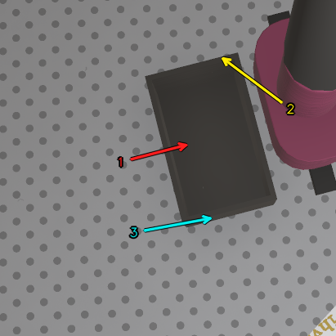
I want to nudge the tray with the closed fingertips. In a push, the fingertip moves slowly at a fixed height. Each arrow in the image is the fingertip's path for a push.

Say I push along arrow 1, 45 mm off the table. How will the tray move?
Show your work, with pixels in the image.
The push goes from (131, 159) to (186, 145).
In the image, it goes mostly right.
The center of mass is at (211, 143). Projected to the push's height, it's at (210, 138).
The push's line passes through the center of mass.
Pushing right, through the center of mass, slides it with almost no turn.
Answer: It slides along with almost no turn.
